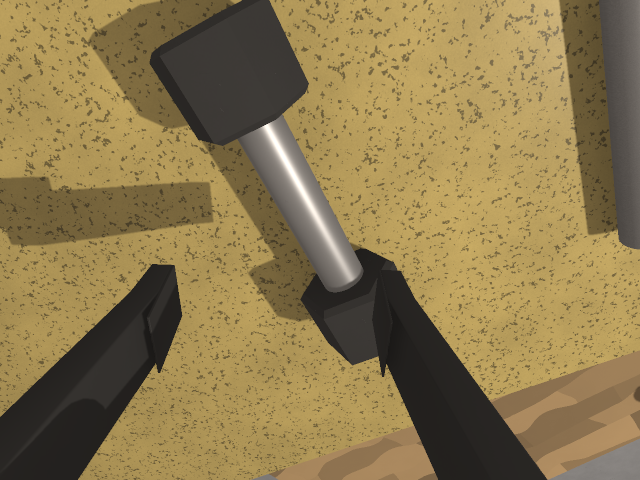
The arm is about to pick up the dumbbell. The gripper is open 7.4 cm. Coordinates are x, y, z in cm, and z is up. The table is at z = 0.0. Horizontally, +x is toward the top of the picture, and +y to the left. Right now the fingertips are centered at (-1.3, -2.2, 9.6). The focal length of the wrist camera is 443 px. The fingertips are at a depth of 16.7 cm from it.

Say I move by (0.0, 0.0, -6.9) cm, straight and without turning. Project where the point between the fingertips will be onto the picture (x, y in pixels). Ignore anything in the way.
(286, 210)

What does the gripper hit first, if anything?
Nothing
